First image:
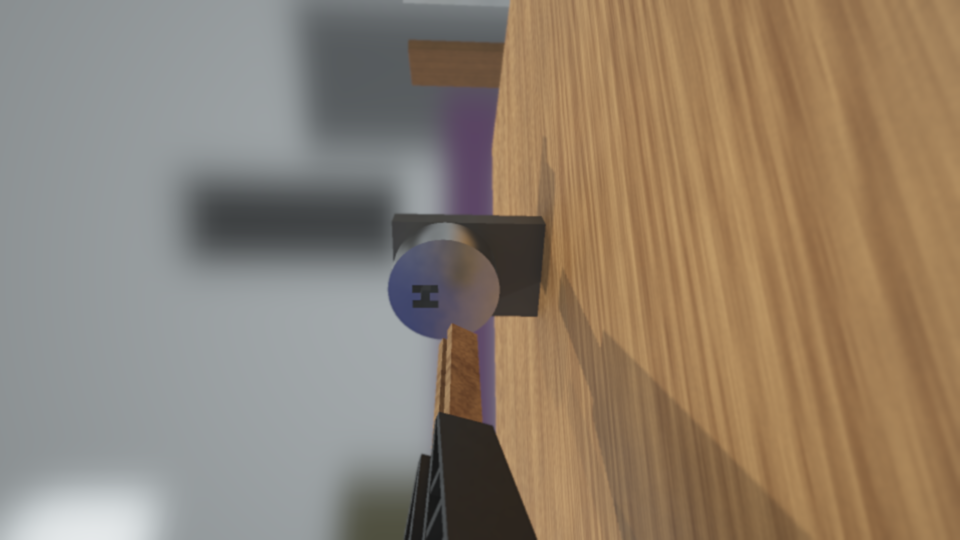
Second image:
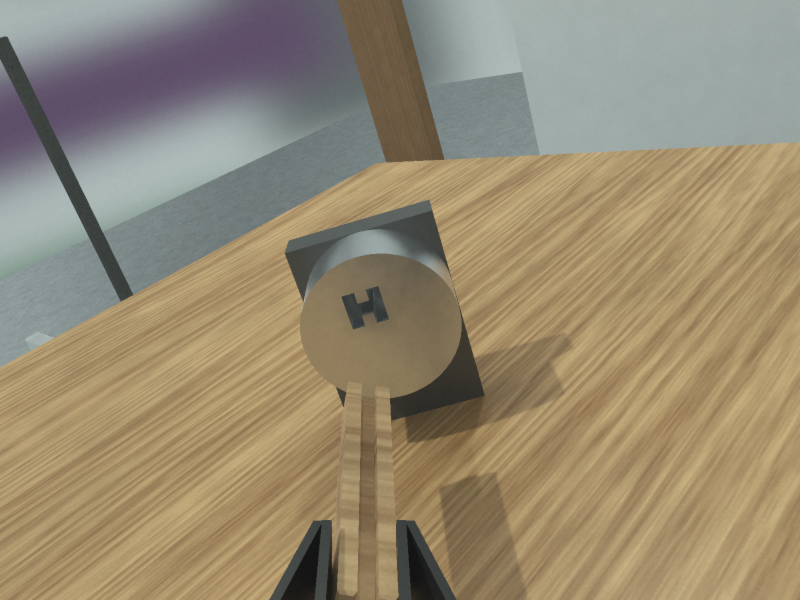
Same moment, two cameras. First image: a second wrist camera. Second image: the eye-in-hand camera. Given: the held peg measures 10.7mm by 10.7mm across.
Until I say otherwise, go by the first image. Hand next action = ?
Twist the held peg 27° anticlockwise, as seen from its tail end. Shift the held peg 14.2 mm to the left and 3.3 mm toward the viewer. Then push it straight in.
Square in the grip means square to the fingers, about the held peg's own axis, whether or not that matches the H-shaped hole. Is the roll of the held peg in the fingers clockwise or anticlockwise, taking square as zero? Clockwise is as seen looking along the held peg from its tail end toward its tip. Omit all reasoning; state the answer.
Clockwise
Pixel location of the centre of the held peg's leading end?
(458, 338)
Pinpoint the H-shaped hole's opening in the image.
(425, 296)
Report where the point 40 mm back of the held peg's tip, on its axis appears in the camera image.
(457, 408)
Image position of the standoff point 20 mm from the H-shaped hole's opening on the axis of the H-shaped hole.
(421, 320)
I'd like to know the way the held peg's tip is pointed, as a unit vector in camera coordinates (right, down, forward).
[-0.04, -0.41, 0.91]
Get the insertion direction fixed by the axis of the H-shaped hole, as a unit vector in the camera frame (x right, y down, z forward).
[-0.04, -0.41, 0.91]
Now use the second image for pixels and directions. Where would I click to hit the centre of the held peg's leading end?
(365, 401)
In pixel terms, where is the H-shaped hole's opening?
(365, 308)
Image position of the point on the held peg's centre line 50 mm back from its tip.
(363, 536)
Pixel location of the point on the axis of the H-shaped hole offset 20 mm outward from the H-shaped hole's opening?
(364, 340)
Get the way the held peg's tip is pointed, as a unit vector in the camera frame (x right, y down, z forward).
[-0.04, -0.41, 0.91]
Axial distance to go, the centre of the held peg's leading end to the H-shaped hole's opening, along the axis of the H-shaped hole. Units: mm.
26.5 mm
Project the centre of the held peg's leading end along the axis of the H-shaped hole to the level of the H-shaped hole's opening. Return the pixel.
(366, 353)
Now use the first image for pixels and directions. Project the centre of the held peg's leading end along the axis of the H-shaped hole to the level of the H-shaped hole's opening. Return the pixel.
(458, 305)
